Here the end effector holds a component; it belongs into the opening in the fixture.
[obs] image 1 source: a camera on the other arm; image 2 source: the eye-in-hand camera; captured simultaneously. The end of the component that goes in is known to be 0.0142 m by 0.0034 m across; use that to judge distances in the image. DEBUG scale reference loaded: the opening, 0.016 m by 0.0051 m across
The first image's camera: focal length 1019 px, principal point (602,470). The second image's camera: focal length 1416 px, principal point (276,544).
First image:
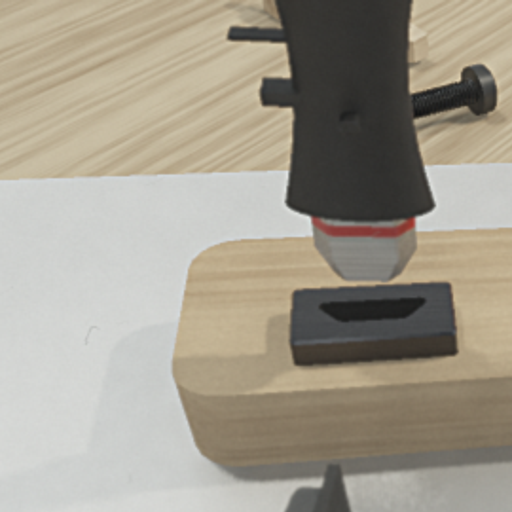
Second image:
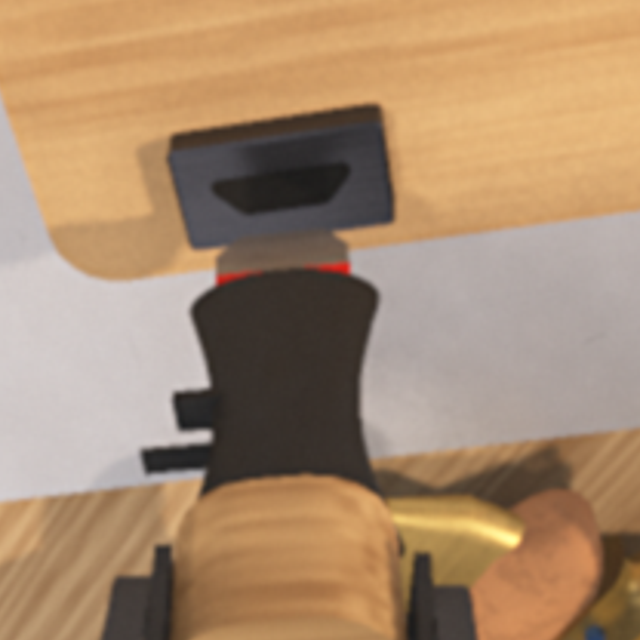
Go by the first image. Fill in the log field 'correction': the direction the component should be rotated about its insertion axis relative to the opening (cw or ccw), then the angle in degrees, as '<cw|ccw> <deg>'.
ccw 4

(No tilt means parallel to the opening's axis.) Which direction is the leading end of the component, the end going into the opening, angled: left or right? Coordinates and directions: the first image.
left

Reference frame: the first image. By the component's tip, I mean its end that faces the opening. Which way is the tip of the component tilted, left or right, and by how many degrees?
Left, 2 degrees

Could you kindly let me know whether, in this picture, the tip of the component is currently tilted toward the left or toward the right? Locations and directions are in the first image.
The tip is tilted toward the left.

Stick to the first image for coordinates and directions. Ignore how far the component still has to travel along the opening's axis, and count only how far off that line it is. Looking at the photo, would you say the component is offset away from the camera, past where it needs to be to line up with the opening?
No

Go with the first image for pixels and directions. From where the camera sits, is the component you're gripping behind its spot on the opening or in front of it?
In front

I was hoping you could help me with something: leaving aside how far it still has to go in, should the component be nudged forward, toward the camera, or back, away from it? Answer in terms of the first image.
back
